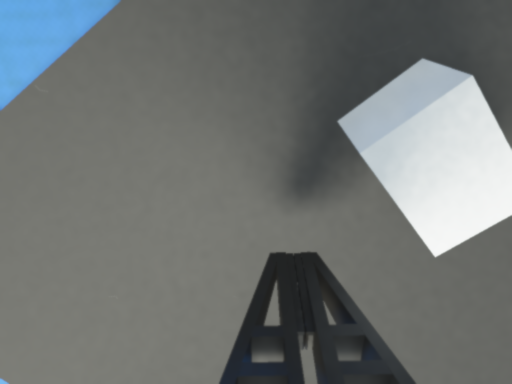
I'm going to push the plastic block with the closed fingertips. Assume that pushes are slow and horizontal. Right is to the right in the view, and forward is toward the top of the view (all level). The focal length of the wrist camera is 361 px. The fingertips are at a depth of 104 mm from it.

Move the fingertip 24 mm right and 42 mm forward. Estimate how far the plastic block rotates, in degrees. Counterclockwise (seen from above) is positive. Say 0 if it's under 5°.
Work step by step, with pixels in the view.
The push goes from [292, 259] to [404, 117].
In the view, it goes mostly up.
The center of mass is at [429, 157]. Projected to the push's height, it's at [439, 167].
The push's line passes left of the center of mass.
Pushing up, left of the center of mass, turns it clockwise.
Answer: -45
